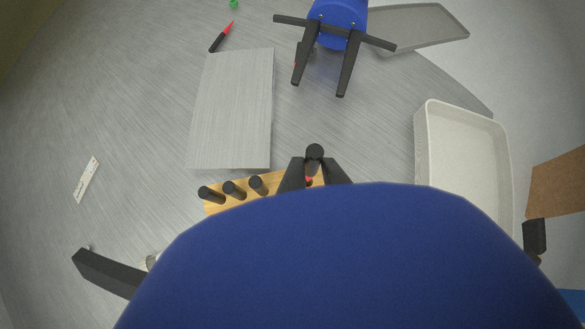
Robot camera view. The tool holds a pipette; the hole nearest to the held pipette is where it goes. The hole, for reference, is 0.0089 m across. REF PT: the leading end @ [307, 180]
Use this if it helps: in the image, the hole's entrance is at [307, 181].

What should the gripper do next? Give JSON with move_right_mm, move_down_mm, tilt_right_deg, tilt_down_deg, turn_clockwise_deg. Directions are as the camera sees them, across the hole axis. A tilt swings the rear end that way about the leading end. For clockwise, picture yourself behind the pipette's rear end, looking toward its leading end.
{"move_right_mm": -0.1, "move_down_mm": -0.1, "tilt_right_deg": 0, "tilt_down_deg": 0, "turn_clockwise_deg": 0}
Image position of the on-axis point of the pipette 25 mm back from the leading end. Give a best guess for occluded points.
[309, 173]
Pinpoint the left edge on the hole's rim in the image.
[301, 181]
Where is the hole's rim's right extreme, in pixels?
[313, 181]
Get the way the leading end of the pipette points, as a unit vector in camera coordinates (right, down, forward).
[0.03, 0.28, 0.96]
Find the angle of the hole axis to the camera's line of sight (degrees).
12
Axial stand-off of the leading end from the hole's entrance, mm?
Unclear when looking along the axis: probably 0 to 10 mm. A side view would help.
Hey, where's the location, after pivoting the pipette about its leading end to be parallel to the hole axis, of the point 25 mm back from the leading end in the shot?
[309, 173]
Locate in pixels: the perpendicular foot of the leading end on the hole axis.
[307, 180]
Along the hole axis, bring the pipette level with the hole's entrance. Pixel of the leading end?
[307, 181]
